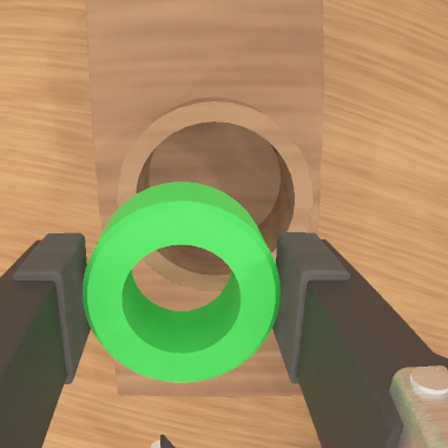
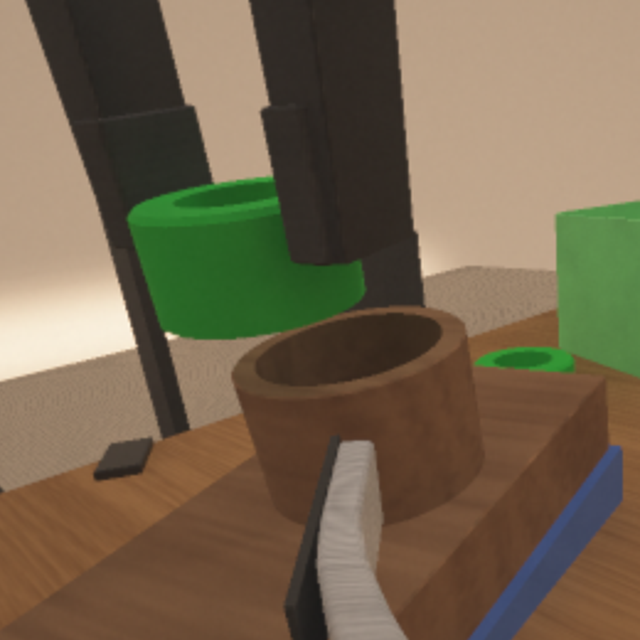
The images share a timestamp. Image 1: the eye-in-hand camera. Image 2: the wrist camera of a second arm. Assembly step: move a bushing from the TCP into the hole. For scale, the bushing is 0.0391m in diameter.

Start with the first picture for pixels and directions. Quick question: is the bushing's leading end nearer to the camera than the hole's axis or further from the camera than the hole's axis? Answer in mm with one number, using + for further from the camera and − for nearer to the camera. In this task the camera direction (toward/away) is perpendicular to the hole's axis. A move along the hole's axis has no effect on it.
12.5

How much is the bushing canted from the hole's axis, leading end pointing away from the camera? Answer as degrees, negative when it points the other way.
1.4

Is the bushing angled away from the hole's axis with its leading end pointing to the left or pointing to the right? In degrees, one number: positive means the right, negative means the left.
-3.3

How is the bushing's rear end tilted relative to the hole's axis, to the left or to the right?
Right
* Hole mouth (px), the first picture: (215, 201)
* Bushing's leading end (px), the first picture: (181, 265)
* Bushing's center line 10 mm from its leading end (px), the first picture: (181, 282)
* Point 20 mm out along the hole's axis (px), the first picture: (215, 225)
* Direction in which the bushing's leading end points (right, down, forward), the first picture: [0.01, -0.40, 0.92]
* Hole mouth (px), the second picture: (348, 345)
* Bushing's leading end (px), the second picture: (264, 302)
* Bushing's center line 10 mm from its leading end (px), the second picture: (252, 250)
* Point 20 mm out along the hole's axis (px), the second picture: (325, 248)
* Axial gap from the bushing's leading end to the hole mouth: 13.1 mm
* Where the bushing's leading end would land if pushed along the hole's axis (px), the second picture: (282, 365)
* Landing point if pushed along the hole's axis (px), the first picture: (184, 246)

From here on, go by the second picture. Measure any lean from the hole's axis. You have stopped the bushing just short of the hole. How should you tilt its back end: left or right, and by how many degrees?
Left, 3.1°

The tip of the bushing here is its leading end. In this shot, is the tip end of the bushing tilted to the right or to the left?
It's tilted to the left.
